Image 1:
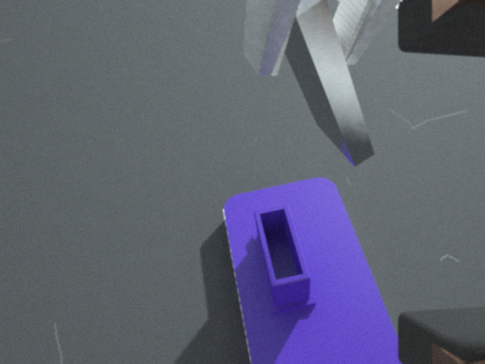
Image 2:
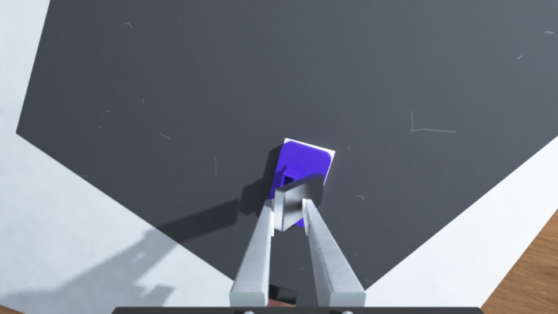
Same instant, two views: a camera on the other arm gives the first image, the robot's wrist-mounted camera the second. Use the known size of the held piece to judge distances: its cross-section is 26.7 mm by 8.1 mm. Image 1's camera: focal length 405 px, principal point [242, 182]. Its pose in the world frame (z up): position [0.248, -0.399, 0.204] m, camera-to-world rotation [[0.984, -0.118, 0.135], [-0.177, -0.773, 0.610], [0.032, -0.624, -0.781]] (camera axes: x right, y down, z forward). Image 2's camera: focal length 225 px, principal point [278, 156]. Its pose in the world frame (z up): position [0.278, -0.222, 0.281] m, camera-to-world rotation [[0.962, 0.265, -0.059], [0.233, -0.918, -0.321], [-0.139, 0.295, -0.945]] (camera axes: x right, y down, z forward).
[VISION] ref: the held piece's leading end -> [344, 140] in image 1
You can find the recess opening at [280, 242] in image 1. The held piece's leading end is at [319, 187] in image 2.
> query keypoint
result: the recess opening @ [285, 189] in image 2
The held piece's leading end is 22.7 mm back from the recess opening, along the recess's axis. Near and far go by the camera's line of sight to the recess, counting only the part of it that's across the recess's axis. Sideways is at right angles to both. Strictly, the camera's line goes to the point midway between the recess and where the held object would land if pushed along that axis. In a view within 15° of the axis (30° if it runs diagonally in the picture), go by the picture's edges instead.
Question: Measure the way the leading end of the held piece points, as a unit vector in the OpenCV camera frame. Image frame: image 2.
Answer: [0.55, -0.11, 0.83]
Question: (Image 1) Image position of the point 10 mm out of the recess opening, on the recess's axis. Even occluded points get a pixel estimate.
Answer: [279, 228]
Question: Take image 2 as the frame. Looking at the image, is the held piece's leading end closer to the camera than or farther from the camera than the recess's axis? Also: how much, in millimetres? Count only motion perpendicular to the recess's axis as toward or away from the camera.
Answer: 27.8 mm closer
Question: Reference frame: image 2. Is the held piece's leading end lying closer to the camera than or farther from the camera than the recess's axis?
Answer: closer
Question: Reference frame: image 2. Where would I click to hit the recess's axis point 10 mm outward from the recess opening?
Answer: [283, 193]
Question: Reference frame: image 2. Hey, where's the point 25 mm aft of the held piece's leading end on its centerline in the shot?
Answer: [306, 195]
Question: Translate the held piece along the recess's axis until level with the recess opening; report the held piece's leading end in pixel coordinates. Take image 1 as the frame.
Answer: [339, 177]
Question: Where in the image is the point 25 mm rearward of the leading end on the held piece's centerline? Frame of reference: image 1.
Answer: [326, 93]
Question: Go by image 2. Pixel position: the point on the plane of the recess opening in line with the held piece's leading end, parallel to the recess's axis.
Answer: [321, 178]
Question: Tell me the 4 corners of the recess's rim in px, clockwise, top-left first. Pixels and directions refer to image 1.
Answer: [259, 213], [284, 208], [303, 273], [275, 279]
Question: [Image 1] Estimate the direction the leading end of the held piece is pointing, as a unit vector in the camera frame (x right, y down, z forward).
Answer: [0.42, 0.53, 0.74]
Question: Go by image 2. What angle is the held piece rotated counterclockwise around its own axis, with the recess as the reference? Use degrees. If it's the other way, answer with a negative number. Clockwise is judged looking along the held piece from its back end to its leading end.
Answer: 13
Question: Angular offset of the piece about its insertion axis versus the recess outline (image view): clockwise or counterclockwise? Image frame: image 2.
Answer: counterclockwise
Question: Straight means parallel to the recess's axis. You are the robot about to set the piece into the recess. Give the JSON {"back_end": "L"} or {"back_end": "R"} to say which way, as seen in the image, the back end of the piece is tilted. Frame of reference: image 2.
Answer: {"back_end": "L"}
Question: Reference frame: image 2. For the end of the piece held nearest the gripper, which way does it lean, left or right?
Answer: left
